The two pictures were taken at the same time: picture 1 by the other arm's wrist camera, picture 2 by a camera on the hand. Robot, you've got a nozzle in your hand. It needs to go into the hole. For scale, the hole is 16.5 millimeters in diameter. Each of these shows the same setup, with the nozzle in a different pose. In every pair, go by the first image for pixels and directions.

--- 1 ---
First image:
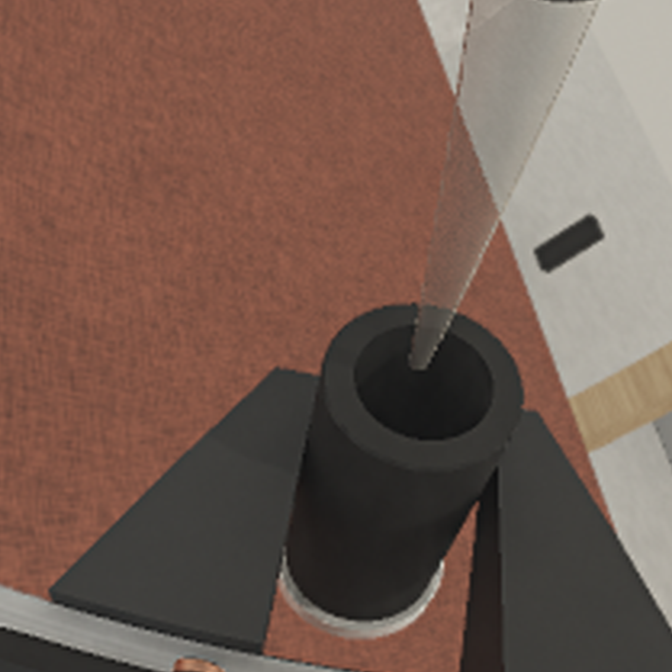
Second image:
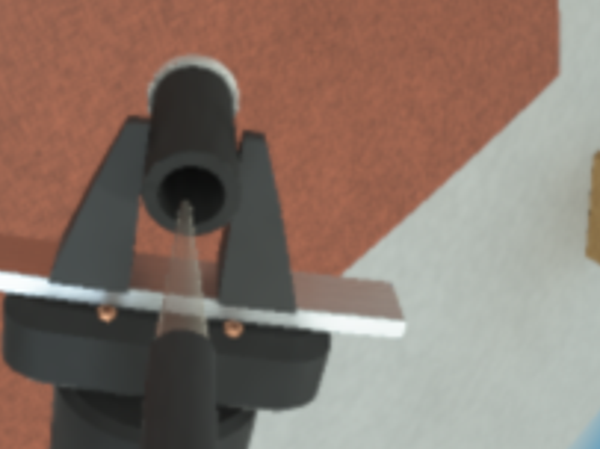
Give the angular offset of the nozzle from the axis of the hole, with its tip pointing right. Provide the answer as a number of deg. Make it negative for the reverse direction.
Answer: -0.2
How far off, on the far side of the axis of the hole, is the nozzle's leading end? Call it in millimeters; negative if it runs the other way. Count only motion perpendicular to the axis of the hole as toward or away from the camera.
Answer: -0.6
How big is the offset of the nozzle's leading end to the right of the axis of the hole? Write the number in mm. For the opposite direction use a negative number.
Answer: -1.3
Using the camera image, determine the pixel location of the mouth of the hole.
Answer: [424, 380]

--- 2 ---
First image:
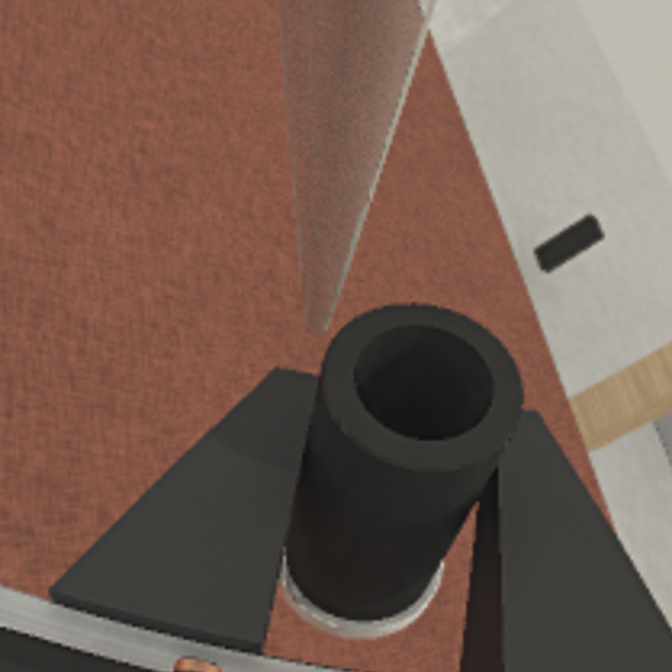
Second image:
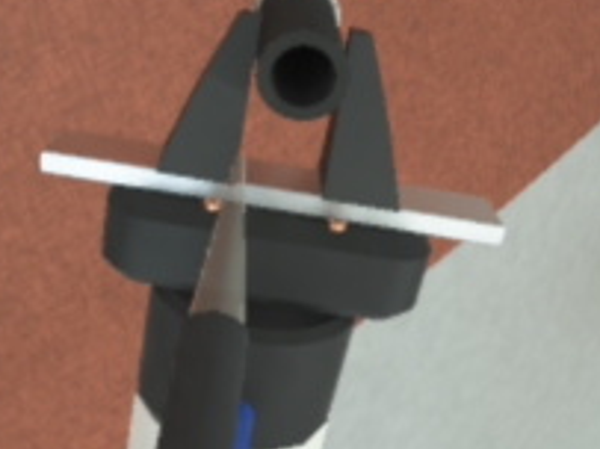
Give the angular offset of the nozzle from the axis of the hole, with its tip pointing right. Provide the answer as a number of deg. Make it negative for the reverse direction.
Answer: 0.2
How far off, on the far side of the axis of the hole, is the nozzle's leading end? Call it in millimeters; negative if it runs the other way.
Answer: -14.3
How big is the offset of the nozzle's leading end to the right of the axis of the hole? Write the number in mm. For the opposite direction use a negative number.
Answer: -11.8
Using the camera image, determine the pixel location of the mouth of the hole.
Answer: [424, 380]

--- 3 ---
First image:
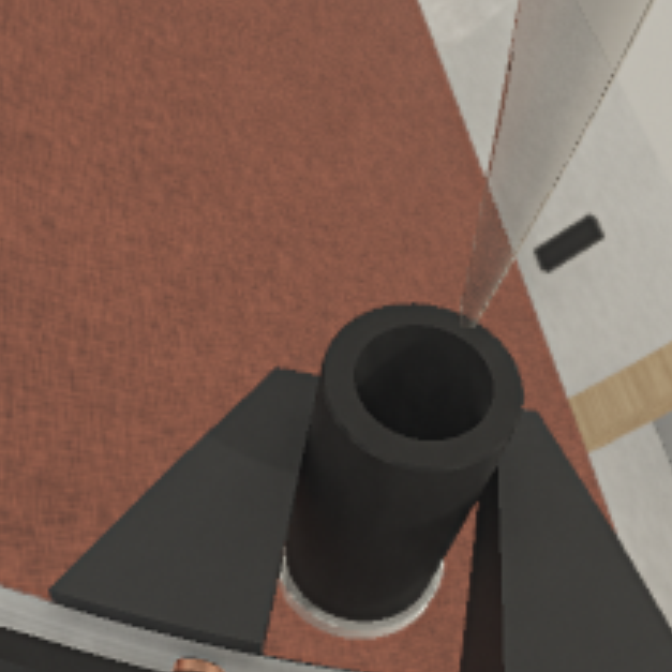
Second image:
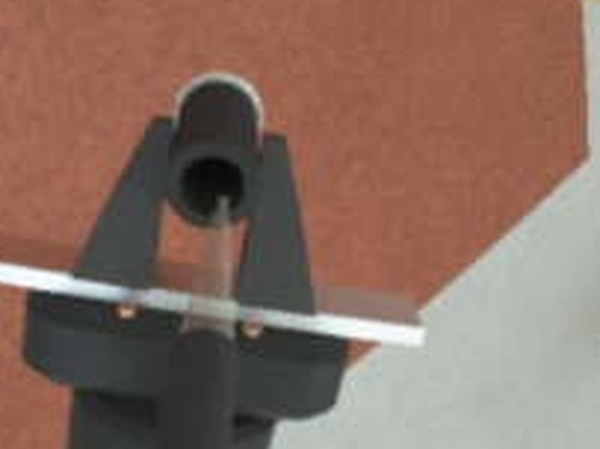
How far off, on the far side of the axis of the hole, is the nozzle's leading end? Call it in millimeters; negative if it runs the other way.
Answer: 2.0
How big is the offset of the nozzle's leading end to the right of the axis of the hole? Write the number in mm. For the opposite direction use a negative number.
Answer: 2.2
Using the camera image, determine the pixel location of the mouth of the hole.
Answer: [424, 380]

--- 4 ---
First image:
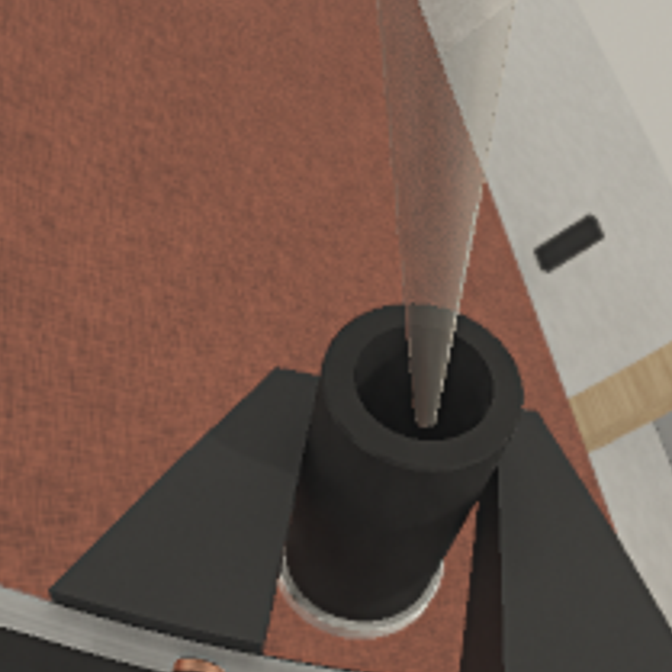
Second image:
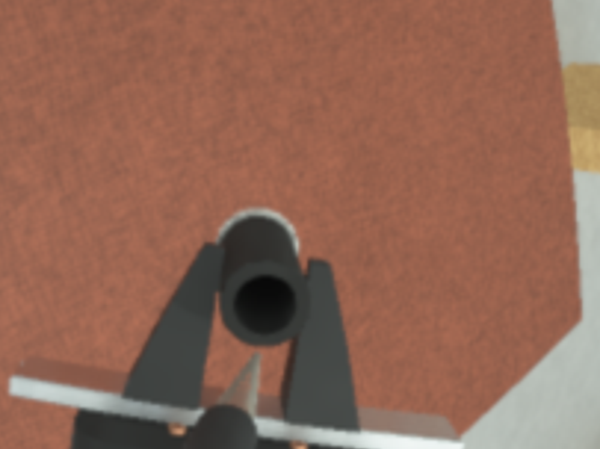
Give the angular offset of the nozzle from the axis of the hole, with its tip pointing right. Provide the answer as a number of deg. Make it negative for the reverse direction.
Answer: 9.9
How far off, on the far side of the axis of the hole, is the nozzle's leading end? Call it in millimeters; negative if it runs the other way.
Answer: -10.8
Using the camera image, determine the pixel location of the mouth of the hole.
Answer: [424, 380]
